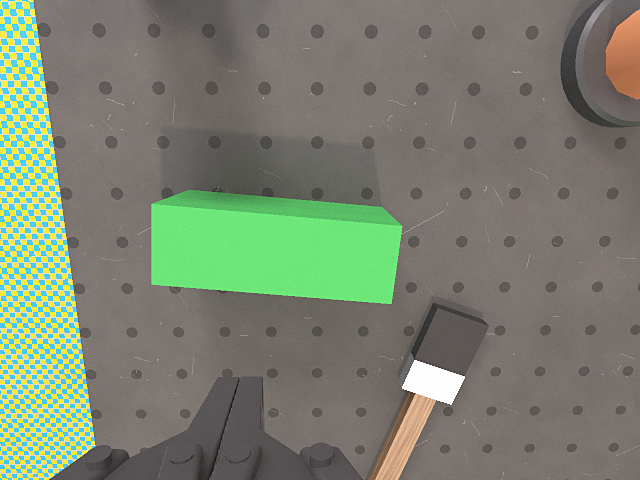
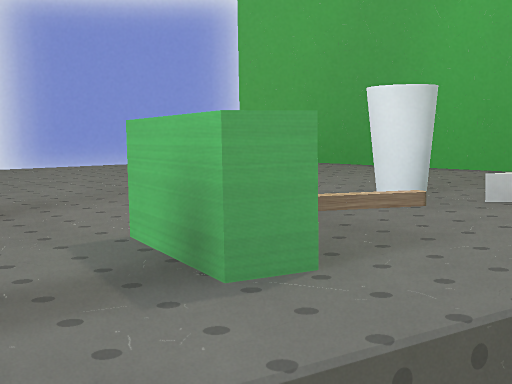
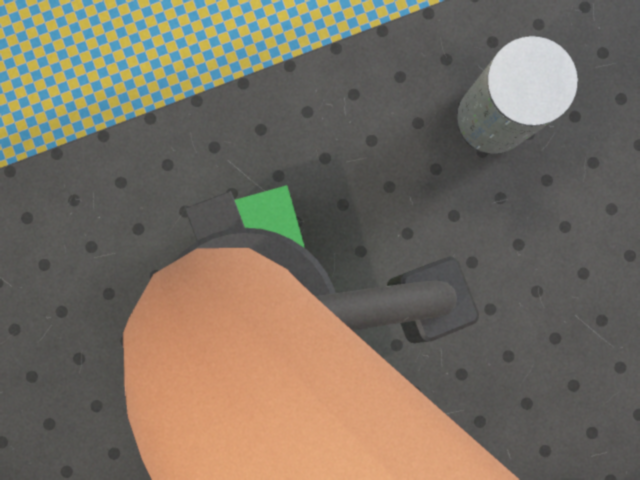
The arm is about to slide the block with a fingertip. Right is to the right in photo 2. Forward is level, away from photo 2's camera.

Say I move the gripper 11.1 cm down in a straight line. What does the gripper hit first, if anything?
Nothing
